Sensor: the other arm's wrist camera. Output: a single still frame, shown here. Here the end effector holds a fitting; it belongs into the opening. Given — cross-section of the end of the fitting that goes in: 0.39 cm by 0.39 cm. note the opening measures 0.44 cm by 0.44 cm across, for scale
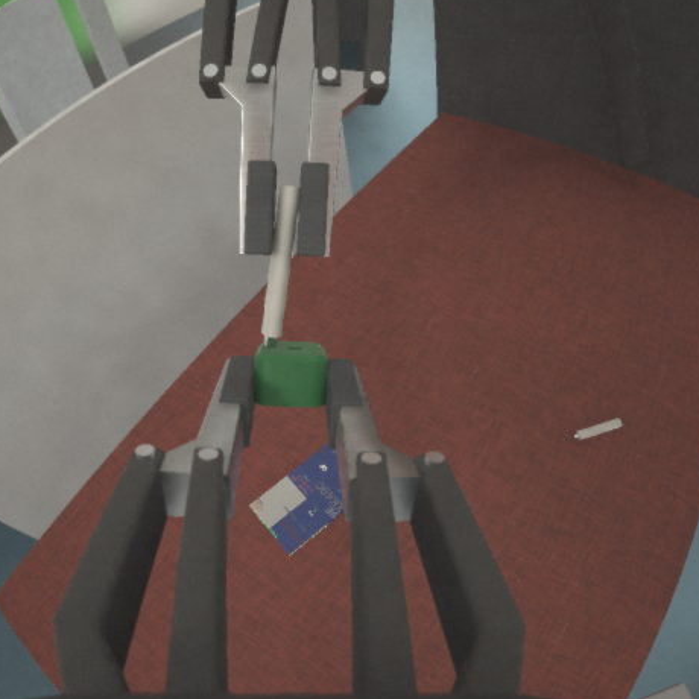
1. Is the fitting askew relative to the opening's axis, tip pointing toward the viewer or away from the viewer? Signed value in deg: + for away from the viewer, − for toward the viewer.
7.8
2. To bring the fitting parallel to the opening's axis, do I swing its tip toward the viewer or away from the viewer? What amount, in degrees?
toward, 7.8°
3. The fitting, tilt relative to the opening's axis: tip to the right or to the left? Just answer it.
left
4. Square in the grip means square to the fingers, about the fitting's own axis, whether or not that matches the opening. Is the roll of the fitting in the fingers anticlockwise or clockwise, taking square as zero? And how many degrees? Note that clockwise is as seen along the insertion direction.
Hard to tell from this view: probably between 2.0° anticlockwise and 63.0° anticlockwise. A closer look or another angle would help.
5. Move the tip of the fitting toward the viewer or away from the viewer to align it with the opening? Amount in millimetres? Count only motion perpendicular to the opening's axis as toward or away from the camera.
Hard to tell from this view: probably between 5 mm toward and 8 mm away. A closer look or another angle would help.
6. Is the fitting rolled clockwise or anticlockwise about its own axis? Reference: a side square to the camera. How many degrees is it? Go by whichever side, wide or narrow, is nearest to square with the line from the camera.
Unclear from this view: somewhere between 5.0° clockwise and 56.0° anticlockwise. I'd look again from closer, or from another side.
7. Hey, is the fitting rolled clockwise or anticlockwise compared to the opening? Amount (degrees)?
Hard to tell from this view: probably between 33.0° clockwise and 28.0° anticlockwise. A closer look or another angle would help.
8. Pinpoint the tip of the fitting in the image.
[269, 346]
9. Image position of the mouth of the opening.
[294, 348]
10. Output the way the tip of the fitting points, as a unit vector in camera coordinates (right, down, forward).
[-0.15, 0.95, 0.29]
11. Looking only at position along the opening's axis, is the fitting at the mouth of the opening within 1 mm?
yes
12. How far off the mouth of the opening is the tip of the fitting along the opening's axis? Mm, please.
0 mm
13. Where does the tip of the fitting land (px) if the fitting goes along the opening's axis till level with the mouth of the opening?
[269, 347]
